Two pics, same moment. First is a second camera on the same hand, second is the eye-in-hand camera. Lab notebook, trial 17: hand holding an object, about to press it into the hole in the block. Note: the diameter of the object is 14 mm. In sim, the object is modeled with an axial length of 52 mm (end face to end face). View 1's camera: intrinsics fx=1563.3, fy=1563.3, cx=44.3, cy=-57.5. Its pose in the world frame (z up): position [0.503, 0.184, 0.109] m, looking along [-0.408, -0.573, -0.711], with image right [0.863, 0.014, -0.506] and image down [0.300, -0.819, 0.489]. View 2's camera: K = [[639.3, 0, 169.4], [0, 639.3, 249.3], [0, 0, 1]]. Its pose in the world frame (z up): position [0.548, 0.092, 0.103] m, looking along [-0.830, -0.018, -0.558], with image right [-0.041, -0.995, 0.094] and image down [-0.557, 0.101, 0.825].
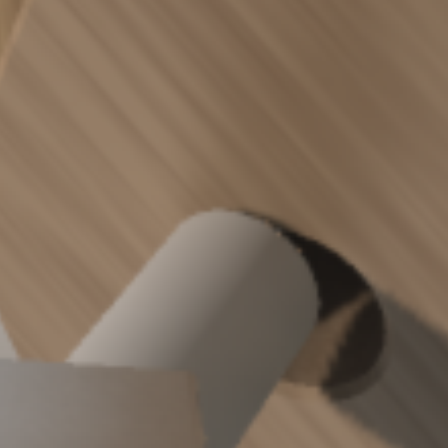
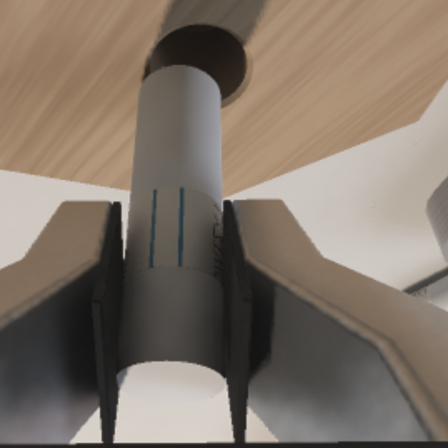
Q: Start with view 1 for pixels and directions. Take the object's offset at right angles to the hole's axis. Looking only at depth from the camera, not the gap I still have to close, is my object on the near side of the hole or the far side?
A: It's on the near side.
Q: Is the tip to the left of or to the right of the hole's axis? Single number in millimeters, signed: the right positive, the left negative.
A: -4.7
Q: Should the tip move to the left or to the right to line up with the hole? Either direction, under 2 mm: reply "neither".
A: right
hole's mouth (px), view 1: x=288, y=316
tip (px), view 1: x=245, y=276
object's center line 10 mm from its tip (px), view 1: x=194, y=344
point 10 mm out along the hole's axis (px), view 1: x=248, y=394
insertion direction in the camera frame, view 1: [0.44, -0.43, 0.79]
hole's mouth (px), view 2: x=198, y=71
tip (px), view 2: x=179, y=93
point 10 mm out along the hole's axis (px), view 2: x=200, y=110
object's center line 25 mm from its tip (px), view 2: x=175, y=210
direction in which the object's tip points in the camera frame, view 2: [0.03, -0.83, 0.55]
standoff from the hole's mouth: 0.7 mm
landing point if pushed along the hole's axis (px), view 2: x=179, y=91
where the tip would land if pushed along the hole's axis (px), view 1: x=248, y=271
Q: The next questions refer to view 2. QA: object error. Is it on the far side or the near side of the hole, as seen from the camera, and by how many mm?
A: Far side, 4.0 mm
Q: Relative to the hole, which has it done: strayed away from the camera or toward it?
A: away
